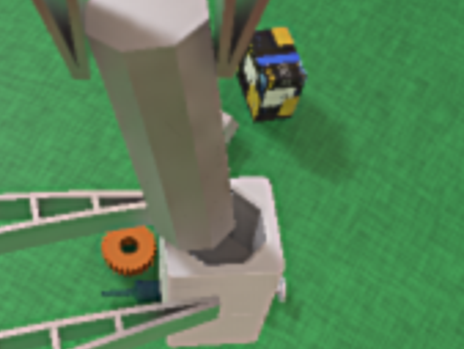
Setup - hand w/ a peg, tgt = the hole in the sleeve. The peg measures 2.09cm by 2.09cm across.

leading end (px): (194, 216)
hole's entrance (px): (221, 224)
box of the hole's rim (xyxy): [175, 188, 266, 263]
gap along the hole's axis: 4 mm
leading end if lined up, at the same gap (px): (222, 217)
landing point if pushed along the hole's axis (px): (193, 223)
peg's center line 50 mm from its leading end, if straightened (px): (203, 100)
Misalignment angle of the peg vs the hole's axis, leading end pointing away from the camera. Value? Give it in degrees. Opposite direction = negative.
+2
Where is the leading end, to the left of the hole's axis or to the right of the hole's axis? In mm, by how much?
left, 7 mm
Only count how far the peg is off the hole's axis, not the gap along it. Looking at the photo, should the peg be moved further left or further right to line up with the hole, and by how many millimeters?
Further right, 7 mm
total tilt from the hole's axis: 8°
